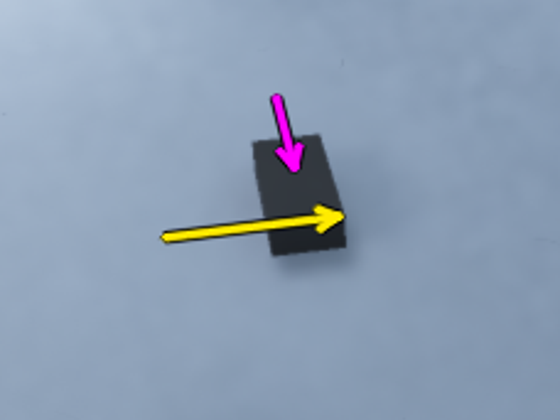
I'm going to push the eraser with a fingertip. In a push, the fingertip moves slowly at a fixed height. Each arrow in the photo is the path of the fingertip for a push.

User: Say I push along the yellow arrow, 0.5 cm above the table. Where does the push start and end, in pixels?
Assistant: From [165, 237] to [338, 216]

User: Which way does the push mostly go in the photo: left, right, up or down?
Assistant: right

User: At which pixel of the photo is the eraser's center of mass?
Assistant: [296, 192]

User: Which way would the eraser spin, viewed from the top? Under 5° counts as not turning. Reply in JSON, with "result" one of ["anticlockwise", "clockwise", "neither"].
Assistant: {"result": "anticlockwise"}
